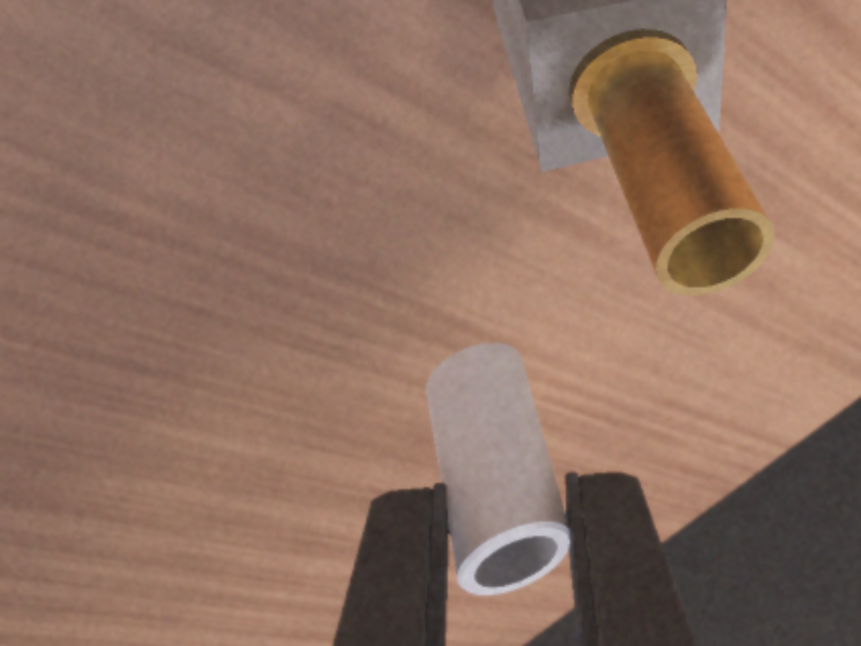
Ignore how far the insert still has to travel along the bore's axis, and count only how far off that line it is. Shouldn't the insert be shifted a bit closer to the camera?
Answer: Yes
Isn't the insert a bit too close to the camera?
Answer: No
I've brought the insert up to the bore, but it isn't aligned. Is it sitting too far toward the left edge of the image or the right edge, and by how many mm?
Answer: The left edge, 27.2 mm
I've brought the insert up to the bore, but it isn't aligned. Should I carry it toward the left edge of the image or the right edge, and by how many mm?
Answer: The right edge, 27.2 mm
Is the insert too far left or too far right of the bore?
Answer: left
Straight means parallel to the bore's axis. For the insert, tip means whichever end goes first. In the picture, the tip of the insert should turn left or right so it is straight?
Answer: right
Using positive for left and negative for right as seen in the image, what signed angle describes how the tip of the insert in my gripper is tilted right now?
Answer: 4°
